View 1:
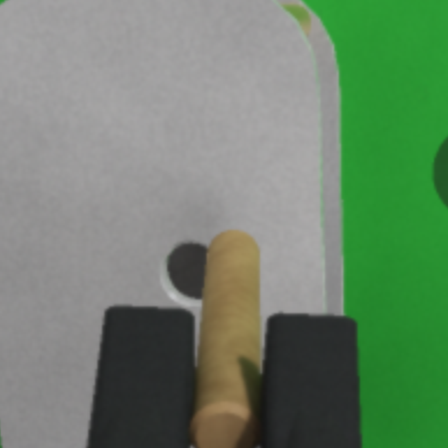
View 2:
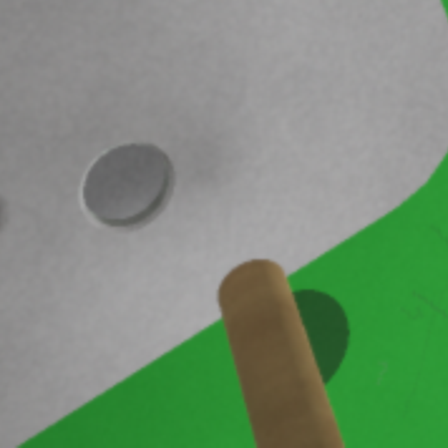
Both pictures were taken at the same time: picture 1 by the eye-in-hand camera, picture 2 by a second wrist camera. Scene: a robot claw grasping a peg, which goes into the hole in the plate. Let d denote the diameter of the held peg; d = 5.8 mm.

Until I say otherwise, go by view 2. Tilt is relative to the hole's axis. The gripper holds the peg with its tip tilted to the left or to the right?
The tip is tilted to the right.
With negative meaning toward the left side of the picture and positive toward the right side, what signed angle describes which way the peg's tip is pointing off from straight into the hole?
+5°
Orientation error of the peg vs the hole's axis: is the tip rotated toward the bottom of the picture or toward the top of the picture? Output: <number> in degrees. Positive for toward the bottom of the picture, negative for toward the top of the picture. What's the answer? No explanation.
-14
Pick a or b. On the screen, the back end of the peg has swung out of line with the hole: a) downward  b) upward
a
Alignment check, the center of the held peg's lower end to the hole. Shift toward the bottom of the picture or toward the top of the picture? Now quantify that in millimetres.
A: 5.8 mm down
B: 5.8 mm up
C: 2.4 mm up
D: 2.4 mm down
B
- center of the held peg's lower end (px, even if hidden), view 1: [233, 252]
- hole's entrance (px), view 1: [191, 273]
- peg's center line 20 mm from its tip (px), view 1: [230, 330]
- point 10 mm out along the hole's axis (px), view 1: [168, 294]
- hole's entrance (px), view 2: [127, 186]
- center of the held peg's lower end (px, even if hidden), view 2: [250, 283]
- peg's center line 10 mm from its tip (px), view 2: [276, 368]
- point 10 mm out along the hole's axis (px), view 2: [151, 228]
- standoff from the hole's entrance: 11.6 mm
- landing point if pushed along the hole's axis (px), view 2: [215, 232]
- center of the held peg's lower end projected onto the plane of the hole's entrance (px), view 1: [255, 231]
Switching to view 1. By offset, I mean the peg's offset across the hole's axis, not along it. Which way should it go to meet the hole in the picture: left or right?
Left
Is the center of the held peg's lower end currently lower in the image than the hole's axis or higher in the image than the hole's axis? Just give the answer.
higher
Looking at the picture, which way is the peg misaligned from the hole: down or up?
Up
